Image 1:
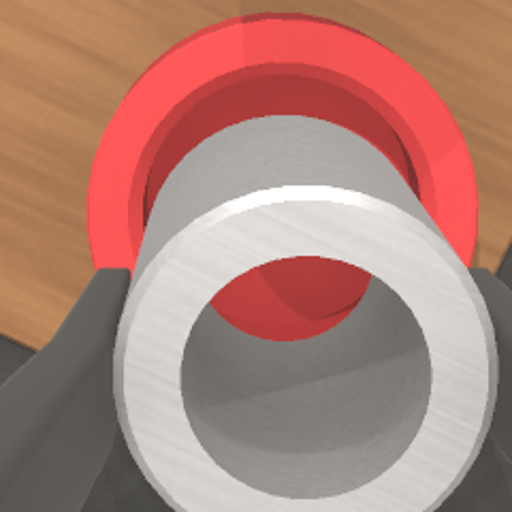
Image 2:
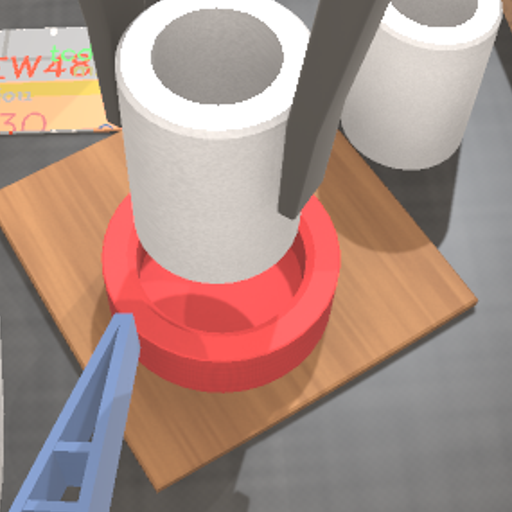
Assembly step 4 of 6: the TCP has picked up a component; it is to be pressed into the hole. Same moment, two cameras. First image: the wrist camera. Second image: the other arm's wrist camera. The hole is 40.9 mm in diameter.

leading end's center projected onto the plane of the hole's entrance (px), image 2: (216, 254)
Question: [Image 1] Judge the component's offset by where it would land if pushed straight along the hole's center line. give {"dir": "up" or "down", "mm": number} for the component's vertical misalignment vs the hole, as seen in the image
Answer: {"dir": "down", "mm": 1.1}
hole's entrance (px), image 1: (282, 216)
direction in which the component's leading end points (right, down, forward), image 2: [-0.02, 0.49, 0.87]
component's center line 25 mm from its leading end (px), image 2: (216, 142)
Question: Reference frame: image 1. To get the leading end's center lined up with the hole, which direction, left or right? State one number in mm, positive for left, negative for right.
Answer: -0.5
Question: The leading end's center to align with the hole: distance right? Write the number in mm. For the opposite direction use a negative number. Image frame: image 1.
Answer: 0.5
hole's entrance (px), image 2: (221, 251)
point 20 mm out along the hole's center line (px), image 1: (288, 247)
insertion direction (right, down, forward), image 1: [0.00, -0.13, 0.99]
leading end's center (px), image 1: (284, 253)
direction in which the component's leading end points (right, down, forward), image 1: [0.00, -0.12, 0.99]
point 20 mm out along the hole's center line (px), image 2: (221, 205)
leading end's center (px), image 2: (216, 211)
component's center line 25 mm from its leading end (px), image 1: (293, 304)
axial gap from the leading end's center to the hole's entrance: 18.8 mm
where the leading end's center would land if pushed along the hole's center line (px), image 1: (279, 223)
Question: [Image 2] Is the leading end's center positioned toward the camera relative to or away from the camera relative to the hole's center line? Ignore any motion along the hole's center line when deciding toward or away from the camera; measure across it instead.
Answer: toward
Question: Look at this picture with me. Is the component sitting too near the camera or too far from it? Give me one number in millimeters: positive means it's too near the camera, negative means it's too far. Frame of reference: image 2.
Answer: +0.7 mm
